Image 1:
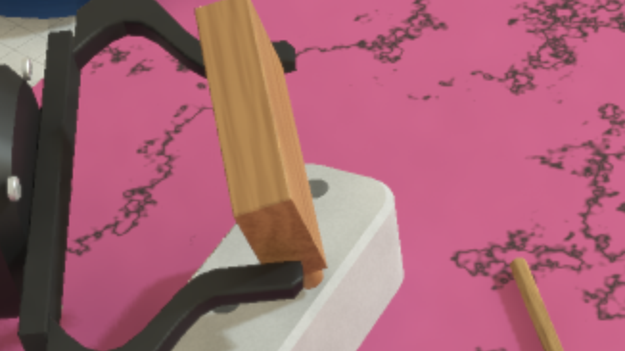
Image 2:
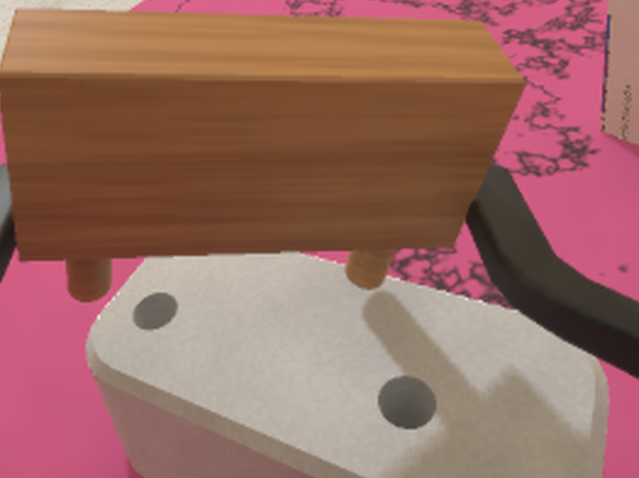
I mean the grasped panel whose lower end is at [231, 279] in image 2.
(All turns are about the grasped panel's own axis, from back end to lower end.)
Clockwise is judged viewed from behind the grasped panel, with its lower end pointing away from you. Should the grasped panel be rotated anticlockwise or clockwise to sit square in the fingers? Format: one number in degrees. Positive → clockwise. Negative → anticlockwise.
+7

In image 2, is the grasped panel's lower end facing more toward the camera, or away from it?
away

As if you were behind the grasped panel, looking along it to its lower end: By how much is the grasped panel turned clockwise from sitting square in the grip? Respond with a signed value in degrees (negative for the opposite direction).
-7

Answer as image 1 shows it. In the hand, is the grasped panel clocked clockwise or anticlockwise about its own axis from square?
anticlockwise

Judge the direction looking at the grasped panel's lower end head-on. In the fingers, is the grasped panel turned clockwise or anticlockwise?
clockwise

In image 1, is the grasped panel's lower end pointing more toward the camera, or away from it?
away
